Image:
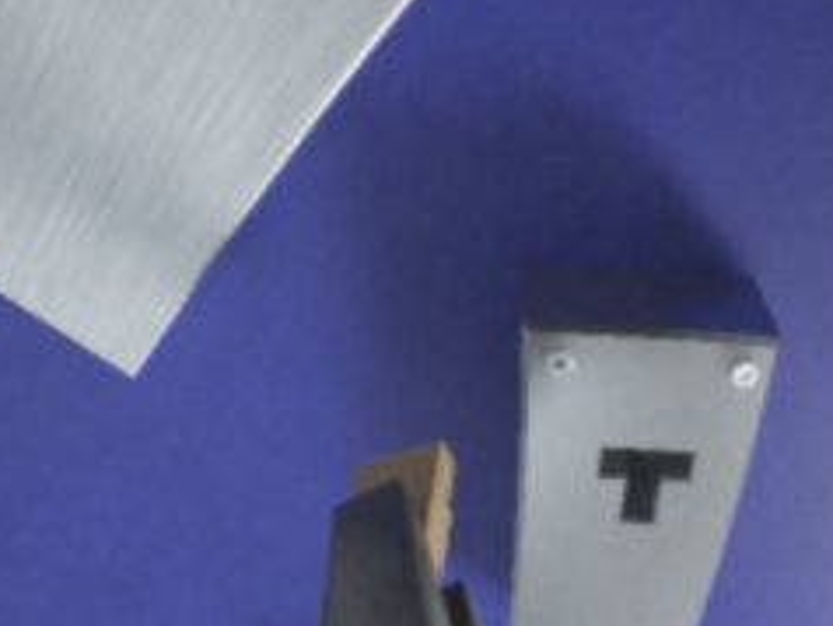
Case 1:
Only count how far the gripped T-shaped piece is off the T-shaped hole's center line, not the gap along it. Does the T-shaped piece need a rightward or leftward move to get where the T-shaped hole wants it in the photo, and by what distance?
Rightward, 38.2 mm
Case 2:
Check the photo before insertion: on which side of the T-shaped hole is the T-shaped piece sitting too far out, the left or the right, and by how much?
The left, 38.2 mm
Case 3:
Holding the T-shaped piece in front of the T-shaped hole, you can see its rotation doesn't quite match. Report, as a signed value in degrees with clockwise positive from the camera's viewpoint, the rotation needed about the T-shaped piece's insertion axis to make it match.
+22 degrees
